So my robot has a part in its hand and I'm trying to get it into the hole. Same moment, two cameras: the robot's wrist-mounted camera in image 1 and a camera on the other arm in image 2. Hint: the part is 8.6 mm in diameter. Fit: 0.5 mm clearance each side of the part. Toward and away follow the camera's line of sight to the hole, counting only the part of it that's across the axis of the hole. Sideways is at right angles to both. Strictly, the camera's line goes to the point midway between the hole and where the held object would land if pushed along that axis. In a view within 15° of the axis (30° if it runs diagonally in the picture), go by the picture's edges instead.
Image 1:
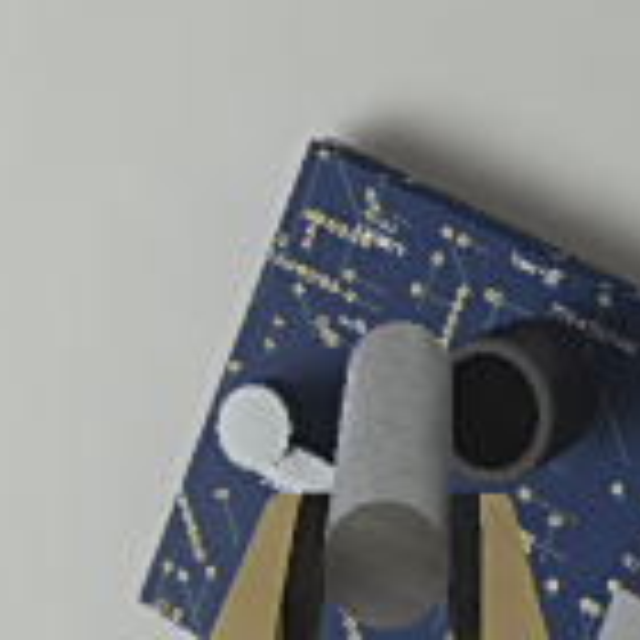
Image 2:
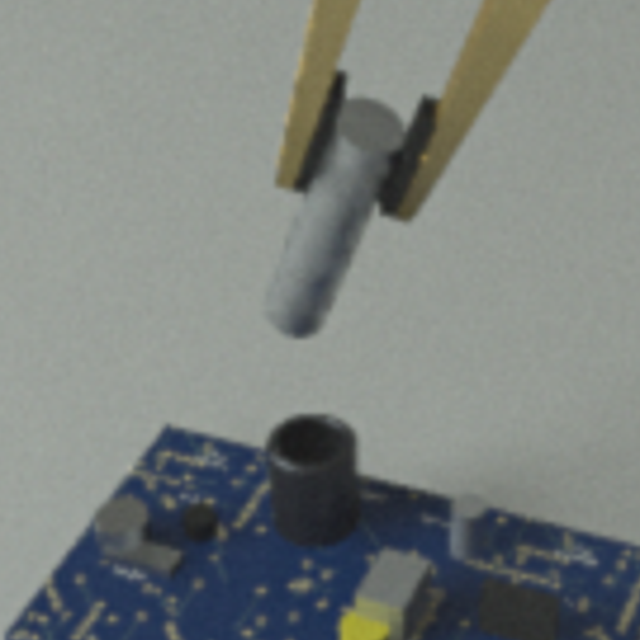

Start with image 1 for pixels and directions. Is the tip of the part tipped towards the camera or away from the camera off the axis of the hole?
away
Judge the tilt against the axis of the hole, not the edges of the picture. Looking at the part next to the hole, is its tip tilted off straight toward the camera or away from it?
Its tip is tilted off away from the camera.
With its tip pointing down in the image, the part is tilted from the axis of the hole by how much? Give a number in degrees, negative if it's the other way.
-20
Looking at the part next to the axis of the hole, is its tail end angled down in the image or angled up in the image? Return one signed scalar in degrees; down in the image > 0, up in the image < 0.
20
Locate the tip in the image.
(400, 374)
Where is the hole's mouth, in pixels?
(486, 411)
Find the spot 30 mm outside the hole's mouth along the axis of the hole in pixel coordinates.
(361, 474)
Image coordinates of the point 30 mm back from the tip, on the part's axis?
(387, 544)
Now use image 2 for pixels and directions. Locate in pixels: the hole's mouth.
(311, 440)
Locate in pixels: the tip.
(294, 312)
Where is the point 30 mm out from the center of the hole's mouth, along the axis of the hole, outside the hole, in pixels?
(300, 250)
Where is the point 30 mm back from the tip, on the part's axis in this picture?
(362, 143)
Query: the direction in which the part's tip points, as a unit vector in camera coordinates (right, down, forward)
[-0.27, 0.42, 0.87]
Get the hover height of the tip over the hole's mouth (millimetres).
17 mm
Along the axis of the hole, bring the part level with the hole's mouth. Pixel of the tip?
(300, 415)
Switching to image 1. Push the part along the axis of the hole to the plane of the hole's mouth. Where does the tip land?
(468, 346)
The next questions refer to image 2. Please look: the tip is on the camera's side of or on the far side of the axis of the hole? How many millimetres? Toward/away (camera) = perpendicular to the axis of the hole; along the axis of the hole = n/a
far side, 5 mm
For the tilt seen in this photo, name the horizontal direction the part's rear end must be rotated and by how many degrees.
Left, 18°
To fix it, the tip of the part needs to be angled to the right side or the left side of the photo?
It needs to be angled to the right side.
